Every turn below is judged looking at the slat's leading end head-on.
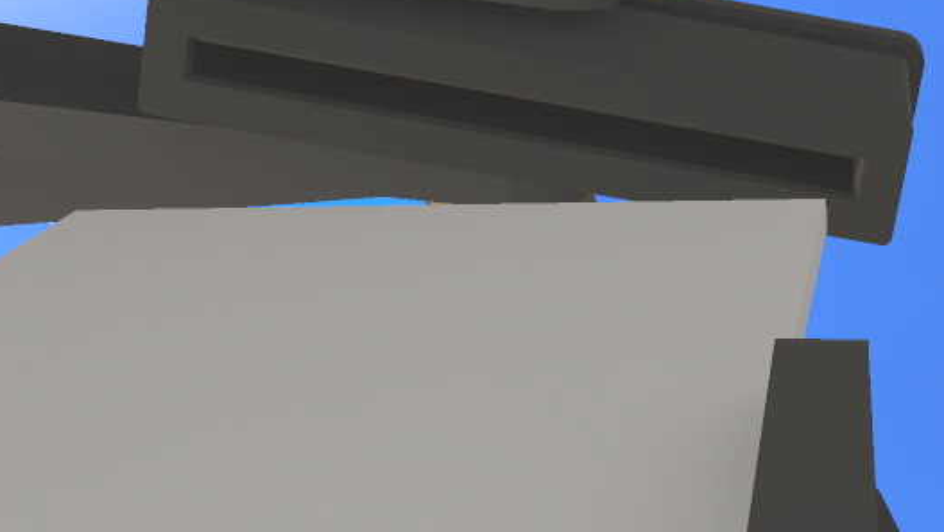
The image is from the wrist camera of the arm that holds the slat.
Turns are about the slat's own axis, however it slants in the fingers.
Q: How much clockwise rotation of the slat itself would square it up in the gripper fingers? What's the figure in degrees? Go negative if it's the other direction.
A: -3
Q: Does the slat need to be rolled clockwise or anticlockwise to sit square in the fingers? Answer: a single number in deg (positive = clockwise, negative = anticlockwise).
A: -3
